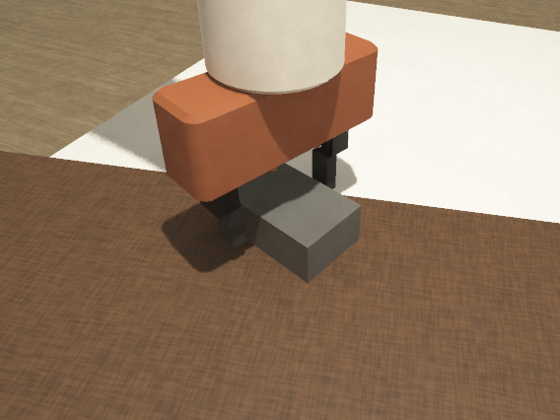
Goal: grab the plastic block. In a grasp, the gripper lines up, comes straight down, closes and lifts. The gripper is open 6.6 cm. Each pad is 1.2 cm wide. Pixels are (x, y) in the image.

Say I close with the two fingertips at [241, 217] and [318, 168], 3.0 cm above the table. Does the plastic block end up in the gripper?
No.
